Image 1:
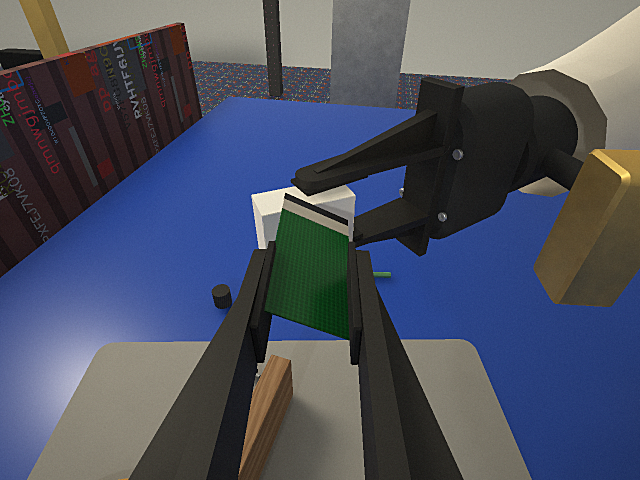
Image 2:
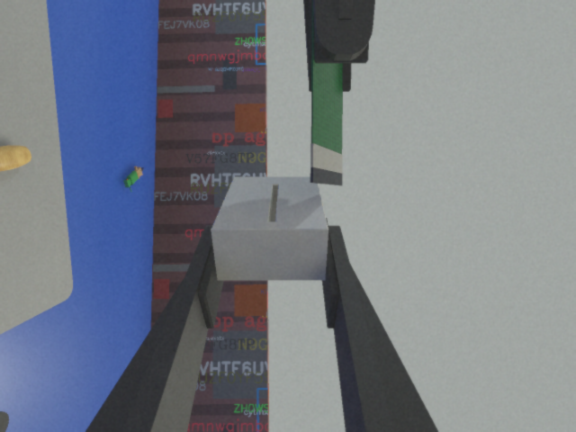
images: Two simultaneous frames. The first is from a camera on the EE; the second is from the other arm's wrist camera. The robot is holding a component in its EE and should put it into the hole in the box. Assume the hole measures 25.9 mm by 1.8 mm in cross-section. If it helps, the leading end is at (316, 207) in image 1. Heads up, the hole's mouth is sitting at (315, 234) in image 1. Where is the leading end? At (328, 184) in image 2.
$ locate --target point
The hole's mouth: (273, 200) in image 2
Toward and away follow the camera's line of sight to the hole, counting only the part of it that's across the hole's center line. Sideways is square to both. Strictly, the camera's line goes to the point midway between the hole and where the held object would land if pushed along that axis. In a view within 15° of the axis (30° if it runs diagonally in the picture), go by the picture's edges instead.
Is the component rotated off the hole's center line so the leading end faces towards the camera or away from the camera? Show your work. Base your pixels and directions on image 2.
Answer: If it were straight, the component would be seen about 69° from end-on
It's seen about 92° from end-on
Its back end leans 92 - 69 = 23° away from the camera, so its leading end points towards the camera
So: Towards
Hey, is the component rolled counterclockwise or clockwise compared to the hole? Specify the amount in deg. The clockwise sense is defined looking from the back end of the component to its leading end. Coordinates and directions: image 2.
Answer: Clockwise, 27 degrees
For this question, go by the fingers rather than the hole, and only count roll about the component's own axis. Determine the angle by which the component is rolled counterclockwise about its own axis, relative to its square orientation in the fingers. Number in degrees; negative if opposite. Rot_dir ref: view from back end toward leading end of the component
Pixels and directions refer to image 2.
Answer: -27
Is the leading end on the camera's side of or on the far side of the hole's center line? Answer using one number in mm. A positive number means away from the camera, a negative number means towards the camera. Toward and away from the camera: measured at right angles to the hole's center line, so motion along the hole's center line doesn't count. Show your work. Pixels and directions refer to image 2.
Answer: Image 2: leading end at (328, 184), hole at (273, 200)
Image 1: leading end at (316, 207), hole at (315, 234)
Let g be the gap along the axis, d the offset away from image 2's camera, and s the offset to the right in image 2
s ≈ 15.8 mm
In image 2 it looks 4.4 mm out along the axis: 0.91 g + 0.41 d - 0.04 s = 4.4
In image 1 it looks 5.9 mm across the axis (right is positive): -0.88 d + 0.47 s = 5.9
Solving: g = 4.7 mm, d = 1.7 mm
So: 1.7
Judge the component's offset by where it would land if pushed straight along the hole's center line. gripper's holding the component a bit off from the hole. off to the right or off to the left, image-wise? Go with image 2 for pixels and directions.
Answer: to the right
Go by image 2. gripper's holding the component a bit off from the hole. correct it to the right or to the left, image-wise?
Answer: to the left
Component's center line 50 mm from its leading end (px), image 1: (310, 315)
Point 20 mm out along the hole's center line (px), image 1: (336, 266)
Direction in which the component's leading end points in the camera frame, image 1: [0.03, -0.61, 0.79]
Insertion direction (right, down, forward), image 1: [-0.38, -0.56, 0.74]
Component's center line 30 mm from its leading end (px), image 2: (329, 79)
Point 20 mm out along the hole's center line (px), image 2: (272, 132)
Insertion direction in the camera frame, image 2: [0.00, 0.89, 0.46]
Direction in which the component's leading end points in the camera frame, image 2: [0.00, 1.00, 0.06]
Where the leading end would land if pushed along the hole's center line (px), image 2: (327, 199)
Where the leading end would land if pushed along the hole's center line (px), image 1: (312, 201)
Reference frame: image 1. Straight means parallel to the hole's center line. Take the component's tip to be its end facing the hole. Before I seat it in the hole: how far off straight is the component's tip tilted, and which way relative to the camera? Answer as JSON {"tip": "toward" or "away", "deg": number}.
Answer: {"tip": "away", "deg": 12}
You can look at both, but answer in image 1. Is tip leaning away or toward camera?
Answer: away
